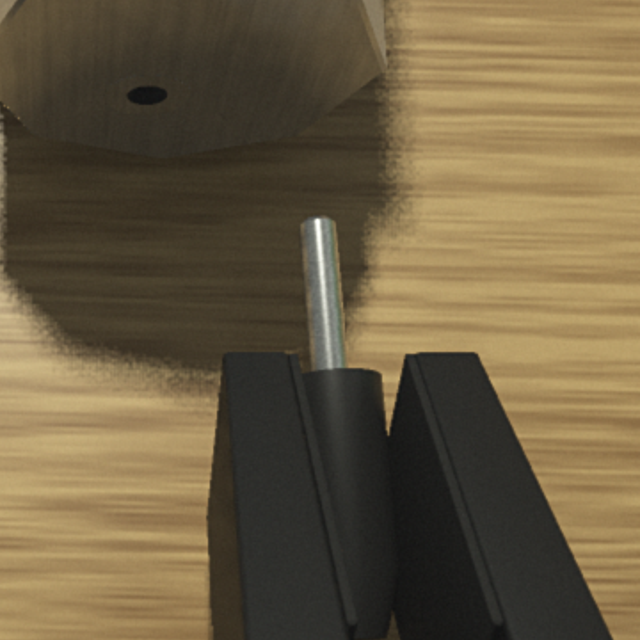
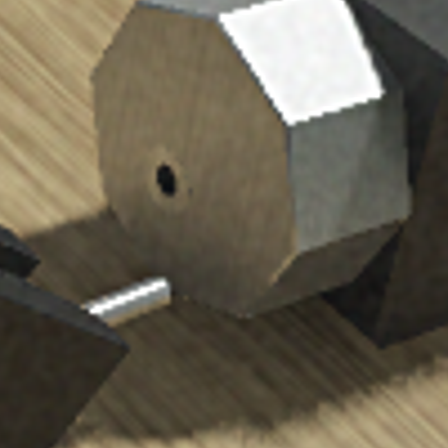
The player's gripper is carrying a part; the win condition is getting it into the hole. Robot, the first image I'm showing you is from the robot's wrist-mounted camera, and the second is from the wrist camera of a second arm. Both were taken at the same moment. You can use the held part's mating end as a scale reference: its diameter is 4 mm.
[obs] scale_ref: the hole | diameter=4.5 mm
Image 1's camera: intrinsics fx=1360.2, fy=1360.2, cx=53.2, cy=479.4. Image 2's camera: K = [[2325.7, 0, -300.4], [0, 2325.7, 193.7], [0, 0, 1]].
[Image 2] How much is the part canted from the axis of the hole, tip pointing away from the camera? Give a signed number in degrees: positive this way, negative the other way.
+1

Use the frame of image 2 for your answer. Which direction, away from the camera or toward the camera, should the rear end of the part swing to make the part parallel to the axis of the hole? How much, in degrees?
away, 1°

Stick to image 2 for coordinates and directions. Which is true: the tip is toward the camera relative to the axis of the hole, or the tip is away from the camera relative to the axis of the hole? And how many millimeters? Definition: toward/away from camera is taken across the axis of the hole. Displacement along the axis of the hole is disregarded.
toward, 12.3 mm

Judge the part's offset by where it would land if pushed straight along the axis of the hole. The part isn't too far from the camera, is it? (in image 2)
No, it isn't.

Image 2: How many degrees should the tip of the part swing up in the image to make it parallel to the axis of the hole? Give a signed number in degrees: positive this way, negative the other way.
-3

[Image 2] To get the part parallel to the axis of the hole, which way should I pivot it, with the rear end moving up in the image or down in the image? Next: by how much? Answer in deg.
up, 3°

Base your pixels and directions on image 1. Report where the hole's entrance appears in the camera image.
[147, 95]

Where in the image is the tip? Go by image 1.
[316, 220]

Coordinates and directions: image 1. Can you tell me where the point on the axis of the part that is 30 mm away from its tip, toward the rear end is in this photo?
[339, 492]

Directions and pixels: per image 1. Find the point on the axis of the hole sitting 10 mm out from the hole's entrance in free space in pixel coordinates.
[148, 180]

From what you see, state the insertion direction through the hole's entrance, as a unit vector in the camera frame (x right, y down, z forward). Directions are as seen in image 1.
[0.00, -0.98, 0.19]

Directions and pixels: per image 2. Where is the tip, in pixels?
[163, 290]

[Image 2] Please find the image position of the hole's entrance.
[167, 180]

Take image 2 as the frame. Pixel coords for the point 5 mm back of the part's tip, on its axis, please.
[132, 302]

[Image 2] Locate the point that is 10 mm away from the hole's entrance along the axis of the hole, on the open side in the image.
[106, 198]

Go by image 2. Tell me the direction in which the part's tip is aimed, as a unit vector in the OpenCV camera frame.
[0.86, -0.29, 0.42]

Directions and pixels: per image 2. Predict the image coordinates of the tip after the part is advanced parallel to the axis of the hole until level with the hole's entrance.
[252, 260]

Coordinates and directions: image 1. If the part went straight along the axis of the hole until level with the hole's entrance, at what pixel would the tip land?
[311, 98]

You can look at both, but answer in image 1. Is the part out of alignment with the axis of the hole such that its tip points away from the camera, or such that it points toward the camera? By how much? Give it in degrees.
toward, 1°
